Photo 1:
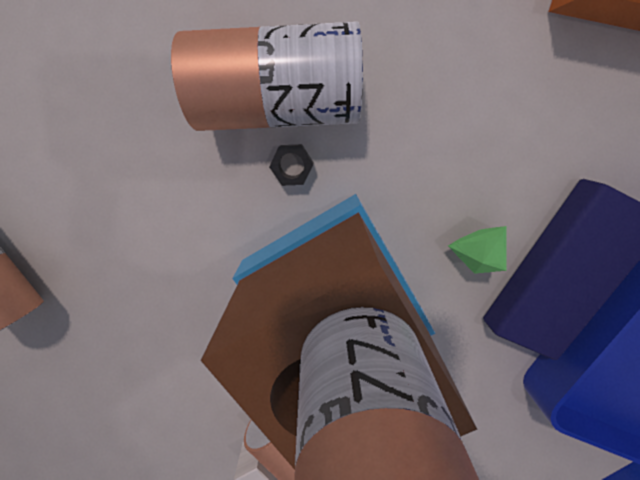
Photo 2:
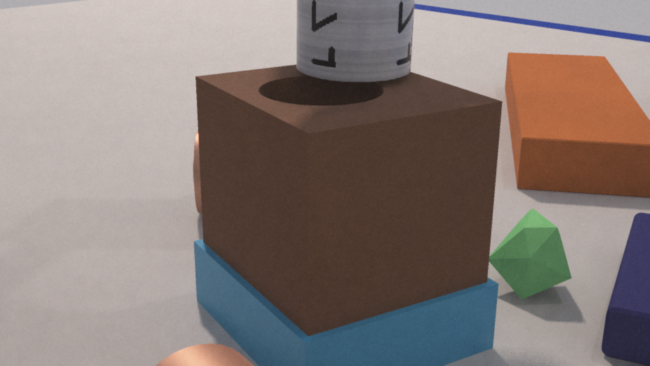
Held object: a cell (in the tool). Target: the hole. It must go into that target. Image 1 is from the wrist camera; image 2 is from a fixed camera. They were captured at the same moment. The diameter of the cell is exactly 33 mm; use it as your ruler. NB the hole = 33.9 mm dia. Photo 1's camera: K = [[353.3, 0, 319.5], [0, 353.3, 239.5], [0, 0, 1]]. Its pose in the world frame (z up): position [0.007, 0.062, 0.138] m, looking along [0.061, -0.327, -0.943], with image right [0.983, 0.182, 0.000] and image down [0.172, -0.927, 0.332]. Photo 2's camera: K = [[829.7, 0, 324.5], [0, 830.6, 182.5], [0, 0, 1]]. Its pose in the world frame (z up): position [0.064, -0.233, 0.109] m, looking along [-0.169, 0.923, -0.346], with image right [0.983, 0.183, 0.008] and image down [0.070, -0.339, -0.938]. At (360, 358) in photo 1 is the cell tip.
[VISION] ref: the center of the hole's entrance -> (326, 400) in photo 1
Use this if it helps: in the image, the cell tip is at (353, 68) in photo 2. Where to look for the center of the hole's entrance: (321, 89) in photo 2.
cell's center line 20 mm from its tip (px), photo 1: (371, 417)
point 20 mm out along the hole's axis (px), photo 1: (328, 462)
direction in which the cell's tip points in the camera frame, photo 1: [-0.01, -0.35, 0.94]
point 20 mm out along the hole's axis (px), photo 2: (321, 14)
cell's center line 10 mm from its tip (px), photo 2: (354, 34)
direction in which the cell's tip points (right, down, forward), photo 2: [-0.02, 0.93, 0.36]
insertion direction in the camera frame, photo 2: [-0.01, 0.94, 0.35]
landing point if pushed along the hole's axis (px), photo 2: (353, 75)
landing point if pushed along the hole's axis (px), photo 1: (359, 353)

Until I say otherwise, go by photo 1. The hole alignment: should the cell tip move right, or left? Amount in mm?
10.7 mm left

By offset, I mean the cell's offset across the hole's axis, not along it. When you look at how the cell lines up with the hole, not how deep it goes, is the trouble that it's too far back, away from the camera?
No

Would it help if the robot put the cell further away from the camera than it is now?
Yes

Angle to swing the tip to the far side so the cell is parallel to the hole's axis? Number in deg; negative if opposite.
1

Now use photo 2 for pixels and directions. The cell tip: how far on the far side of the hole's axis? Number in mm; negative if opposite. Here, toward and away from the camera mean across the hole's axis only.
17.0

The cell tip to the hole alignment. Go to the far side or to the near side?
near side
